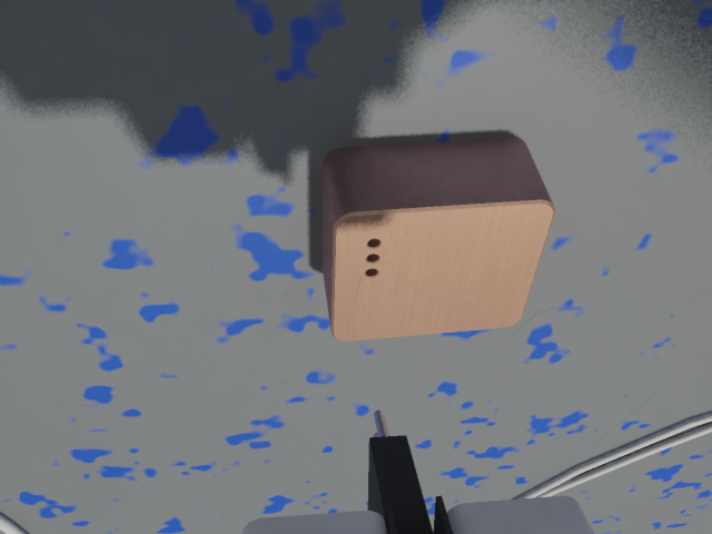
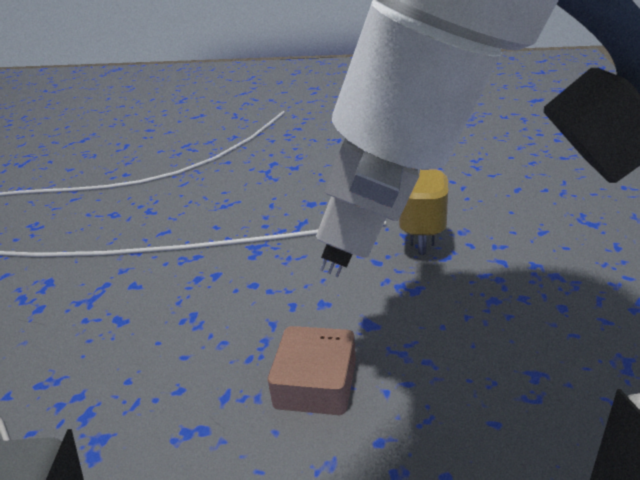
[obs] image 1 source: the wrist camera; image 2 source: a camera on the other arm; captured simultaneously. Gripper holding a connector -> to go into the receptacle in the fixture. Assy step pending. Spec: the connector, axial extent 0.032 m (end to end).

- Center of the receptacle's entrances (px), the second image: (330, 337)
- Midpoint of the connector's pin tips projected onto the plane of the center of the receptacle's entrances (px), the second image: (334, 331)
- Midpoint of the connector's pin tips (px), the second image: (329, 273)
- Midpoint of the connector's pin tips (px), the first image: (378, 436)
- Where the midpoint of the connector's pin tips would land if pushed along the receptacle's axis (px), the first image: (347, 255)
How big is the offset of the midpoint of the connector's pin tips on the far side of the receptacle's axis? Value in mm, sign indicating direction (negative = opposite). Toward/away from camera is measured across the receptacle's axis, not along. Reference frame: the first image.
-1.9
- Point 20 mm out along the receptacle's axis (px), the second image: (326, 302)
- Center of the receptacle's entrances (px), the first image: (372, 259)
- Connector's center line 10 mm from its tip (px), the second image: (336, 255)
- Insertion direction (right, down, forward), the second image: [0.08, 0.85, 0.53]
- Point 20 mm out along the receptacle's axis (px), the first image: (393, 360)
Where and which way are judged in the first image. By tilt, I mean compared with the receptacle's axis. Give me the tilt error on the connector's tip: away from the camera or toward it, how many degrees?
Away from the camera, 23°
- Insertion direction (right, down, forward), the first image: [-0.13, -0.73, 0.67]
